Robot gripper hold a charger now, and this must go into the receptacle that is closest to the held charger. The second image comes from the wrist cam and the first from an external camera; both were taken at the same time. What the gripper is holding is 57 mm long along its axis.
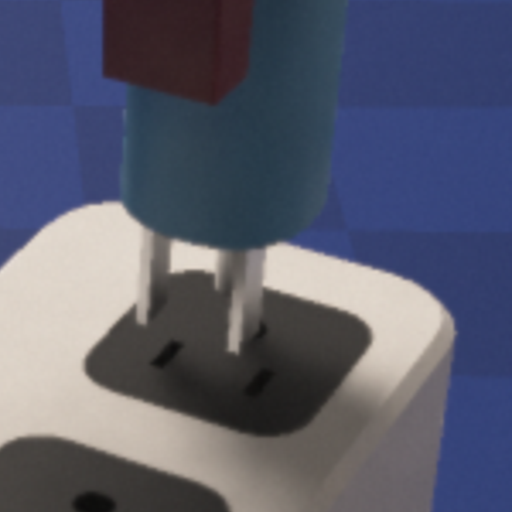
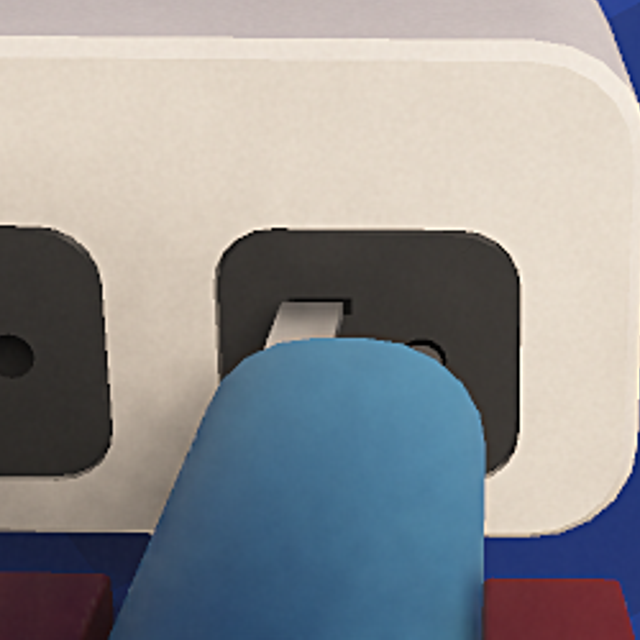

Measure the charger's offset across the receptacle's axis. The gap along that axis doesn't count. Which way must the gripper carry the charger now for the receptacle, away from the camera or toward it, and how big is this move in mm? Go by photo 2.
Away from the camera, 2.6 mm.

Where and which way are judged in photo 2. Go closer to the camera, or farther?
Farther.

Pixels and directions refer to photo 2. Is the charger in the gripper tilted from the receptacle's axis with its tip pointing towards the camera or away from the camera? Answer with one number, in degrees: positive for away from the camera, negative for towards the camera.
0

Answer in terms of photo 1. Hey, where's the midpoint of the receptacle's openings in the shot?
(228, 349)

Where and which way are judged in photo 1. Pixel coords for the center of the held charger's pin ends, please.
(213, 310)

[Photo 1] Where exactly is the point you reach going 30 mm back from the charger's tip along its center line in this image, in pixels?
(230, 106)

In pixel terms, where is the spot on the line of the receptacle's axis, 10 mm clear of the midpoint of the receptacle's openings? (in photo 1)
(234, 284)

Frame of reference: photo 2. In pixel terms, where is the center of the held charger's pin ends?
(363, 362)

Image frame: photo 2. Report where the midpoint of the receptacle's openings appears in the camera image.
(368, 360)

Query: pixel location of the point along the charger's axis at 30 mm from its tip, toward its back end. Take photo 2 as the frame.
(324, 552)

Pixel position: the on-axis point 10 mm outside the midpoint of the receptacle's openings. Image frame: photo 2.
(358, 410)

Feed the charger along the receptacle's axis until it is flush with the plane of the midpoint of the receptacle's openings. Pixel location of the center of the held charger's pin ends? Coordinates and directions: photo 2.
(369, 338)

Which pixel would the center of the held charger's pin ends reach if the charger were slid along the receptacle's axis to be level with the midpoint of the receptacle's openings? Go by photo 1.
(210, 343)
